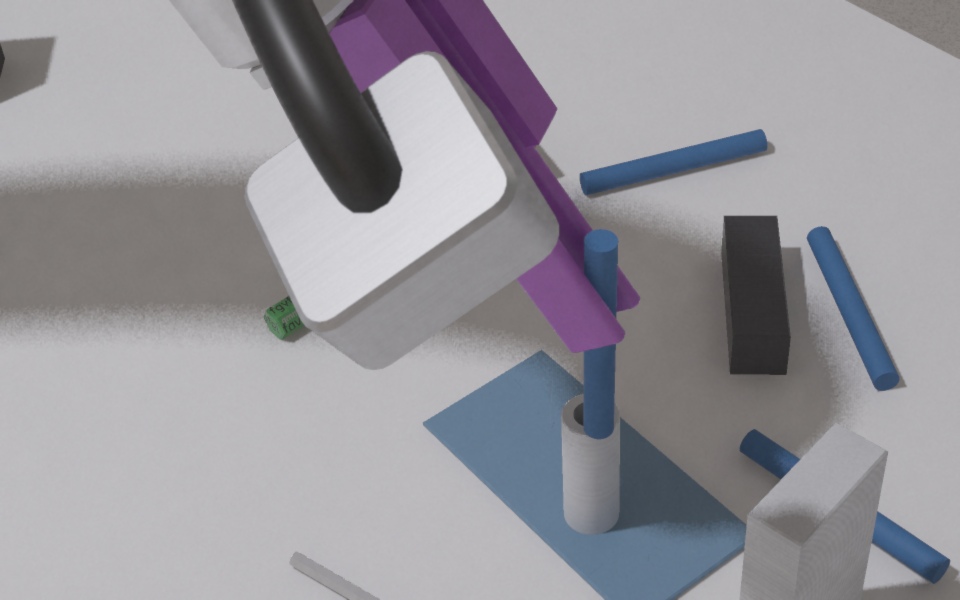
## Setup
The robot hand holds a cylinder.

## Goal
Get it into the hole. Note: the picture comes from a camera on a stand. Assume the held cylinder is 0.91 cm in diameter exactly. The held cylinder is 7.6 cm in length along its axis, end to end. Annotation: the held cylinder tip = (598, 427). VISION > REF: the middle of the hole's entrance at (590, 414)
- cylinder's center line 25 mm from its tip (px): (599, 370)
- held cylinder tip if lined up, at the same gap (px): (590, 413)
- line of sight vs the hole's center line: 41.6°
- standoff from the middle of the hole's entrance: 0.2 mm
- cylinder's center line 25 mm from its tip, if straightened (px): (598, 370)
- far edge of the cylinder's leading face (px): (598, 416)
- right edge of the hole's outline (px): (608, 414)
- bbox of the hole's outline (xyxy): [573, 401, 608, 427]
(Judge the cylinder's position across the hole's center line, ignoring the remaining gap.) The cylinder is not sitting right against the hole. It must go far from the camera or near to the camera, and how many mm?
Far from the camera, by 5.6 mm.
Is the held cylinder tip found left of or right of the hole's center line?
right
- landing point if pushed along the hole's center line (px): (598, 428)
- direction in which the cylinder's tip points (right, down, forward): [0.04, 0.71, 0.70]
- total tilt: 0.7°
